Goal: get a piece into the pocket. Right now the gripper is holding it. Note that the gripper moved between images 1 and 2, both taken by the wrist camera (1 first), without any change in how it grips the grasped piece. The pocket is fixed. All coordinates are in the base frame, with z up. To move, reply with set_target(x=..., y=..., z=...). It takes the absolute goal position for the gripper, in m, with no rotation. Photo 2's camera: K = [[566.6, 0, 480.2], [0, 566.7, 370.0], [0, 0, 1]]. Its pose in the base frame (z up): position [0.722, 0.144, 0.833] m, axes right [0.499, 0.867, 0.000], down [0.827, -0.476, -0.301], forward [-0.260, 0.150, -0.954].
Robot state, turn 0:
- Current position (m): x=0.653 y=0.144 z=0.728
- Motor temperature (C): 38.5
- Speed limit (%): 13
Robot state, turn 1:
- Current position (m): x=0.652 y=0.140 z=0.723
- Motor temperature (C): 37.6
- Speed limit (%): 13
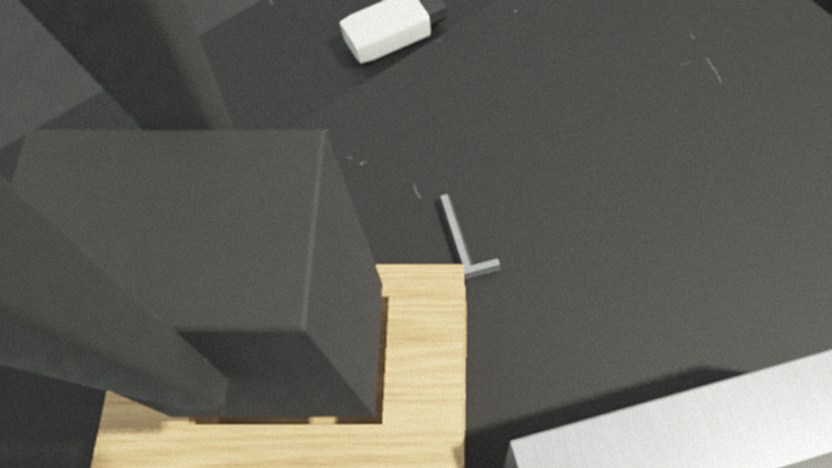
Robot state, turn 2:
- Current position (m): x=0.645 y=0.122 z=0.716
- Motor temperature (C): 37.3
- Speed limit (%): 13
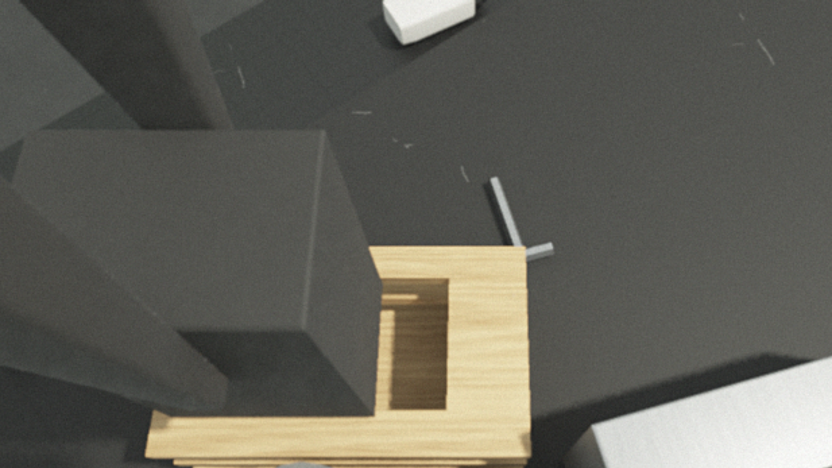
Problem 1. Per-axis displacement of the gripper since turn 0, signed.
x=-0.008 y=-0.022 z=-0.012

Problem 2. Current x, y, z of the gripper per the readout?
x=0.645 y=0.122 z=0.716
